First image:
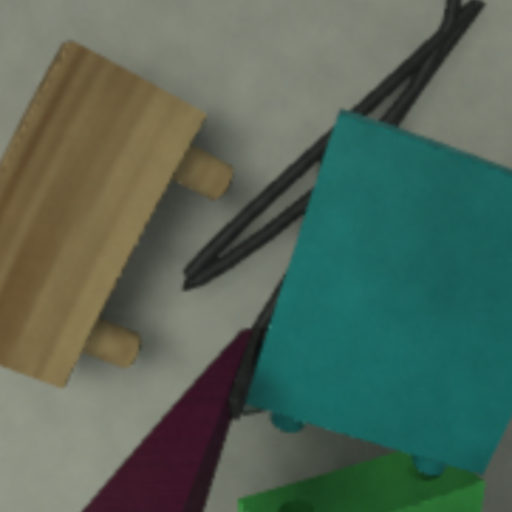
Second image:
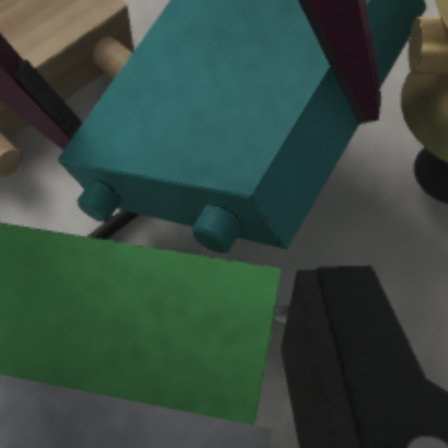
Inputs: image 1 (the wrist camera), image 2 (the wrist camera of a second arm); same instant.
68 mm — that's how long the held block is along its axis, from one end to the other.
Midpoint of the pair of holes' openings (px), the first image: [363, 490]
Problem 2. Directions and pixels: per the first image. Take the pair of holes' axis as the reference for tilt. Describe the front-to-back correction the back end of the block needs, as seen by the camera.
Leaning toward the camera
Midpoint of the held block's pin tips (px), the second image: [145, 226]
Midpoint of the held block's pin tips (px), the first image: [357, 446]
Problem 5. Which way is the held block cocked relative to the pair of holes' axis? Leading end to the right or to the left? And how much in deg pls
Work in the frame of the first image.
19° left
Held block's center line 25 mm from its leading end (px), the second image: [208, 129]
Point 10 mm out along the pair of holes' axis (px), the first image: [363, 455]
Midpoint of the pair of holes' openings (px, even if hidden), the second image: [132, 270]
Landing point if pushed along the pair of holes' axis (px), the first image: [357, 485]
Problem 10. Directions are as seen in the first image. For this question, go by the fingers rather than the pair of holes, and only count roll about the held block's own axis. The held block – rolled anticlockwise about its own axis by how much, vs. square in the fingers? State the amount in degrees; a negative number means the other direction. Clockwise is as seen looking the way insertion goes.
1
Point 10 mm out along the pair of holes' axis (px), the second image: [144, 225]
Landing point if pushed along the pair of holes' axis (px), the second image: [131, 275]
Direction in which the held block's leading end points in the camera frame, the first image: [-0.30, 0.86, 0.41]
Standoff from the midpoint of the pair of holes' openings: 11.1 mm
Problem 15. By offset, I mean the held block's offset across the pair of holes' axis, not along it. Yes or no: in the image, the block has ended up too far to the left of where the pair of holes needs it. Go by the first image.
Yes
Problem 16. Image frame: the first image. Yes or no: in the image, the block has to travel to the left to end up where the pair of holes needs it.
No
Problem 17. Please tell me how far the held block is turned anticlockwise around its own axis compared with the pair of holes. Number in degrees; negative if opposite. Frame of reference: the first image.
-28
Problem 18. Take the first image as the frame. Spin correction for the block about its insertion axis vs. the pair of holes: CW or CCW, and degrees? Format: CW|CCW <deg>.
CCW 28
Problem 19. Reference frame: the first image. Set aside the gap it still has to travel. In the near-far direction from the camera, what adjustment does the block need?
Move it nearer the camera.
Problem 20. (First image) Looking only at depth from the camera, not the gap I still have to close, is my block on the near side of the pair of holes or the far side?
It's on the far side.
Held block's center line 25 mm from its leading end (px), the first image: [396, 349]
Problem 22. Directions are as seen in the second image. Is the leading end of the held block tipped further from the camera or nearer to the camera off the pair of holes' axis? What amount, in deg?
11° further
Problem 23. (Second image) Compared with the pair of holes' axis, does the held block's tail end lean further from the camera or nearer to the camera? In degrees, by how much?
11° nearer
